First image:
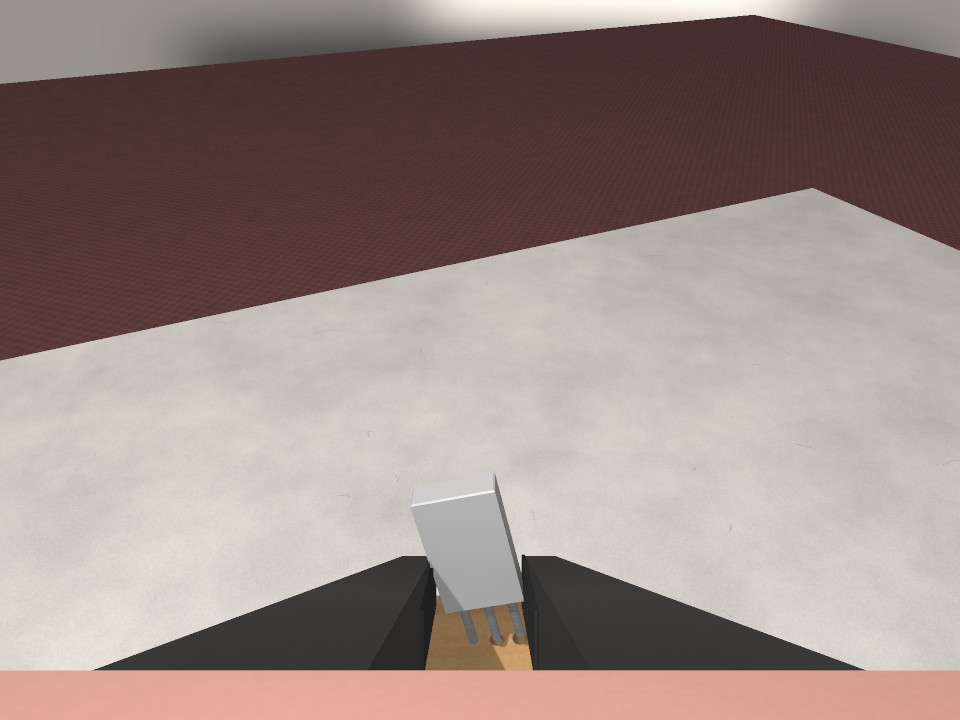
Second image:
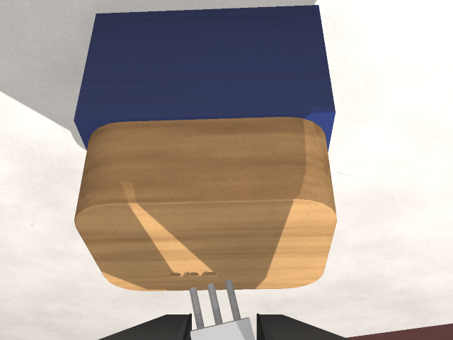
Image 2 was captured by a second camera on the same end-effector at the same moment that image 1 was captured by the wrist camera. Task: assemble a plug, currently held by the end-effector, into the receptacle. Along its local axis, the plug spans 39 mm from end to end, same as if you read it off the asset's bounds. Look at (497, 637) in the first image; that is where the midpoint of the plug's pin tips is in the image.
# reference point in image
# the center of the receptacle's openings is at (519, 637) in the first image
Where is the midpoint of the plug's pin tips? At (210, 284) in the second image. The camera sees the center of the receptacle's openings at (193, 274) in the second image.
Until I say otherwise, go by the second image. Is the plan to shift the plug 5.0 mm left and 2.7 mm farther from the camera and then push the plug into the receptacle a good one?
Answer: No. Tilt the plug's back end 13.3° left and 8.7° closer to the camera, pivoting on its tip. Turn it 2.7° counterclockwise, as seen from its back end. Then make that move, and guide it straight in.
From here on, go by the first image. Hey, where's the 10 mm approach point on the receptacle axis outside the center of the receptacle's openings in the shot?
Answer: (521, 609)
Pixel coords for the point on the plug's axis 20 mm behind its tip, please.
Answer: (475, 566)
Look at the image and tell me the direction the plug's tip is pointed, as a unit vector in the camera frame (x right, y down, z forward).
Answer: [0.22, 0.88, 0.42]
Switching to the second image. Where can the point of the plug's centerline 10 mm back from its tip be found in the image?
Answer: (218, 320)
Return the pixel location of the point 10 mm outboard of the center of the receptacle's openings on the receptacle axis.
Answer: (191, 308)
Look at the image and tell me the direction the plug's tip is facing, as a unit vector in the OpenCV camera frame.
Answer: [-0.22, -0.88, 0.42]
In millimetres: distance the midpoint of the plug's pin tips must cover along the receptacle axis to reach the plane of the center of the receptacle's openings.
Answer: 3.9 mm
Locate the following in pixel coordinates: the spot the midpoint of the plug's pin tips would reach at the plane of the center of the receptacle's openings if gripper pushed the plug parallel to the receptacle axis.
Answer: (210, 271)
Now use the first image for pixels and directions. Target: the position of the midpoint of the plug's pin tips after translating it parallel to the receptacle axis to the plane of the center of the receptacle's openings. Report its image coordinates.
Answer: (496, 647)
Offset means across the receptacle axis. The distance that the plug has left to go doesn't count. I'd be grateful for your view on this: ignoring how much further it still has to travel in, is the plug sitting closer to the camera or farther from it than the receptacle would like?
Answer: closer
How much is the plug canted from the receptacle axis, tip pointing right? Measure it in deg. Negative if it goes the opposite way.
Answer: 13.5
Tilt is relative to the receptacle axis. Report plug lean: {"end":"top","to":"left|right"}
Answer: {"end":"top","to":"left"}
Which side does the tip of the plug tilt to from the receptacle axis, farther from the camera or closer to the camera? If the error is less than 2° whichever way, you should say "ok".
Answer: closer
